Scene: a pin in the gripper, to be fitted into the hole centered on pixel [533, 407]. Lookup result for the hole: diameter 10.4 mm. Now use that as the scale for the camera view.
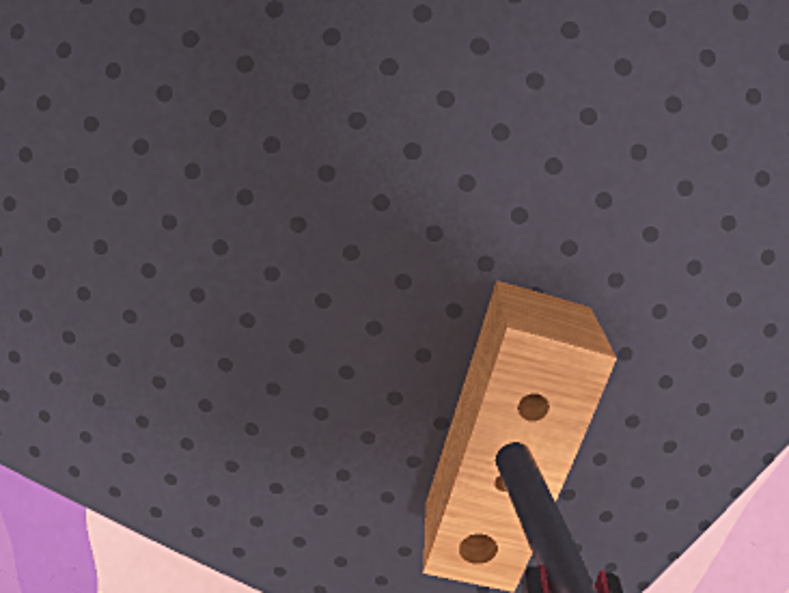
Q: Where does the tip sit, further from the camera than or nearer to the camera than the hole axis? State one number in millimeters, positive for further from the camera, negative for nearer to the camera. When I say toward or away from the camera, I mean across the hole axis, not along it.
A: -15.5
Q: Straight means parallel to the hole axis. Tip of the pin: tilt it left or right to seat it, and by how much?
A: Right by 9°
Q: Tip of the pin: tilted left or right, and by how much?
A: Left by 9°
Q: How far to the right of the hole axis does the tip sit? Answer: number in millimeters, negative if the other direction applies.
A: -8.5
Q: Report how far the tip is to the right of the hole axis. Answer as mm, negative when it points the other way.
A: -8.5
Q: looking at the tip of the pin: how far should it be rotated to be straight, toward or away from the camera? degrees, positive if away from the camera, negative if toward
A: +3°
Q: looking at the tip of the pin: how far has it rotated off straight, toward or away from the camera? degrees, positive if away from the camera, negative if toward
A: -3°
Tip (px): (513, 458)
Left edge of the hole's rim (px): (517, 410)
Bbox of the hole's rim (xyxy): [517, 393, 549, 421]
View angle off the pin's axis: 37°
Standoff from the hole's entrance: 51.5 mm
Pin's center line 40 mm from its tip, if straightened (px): (527, 560)
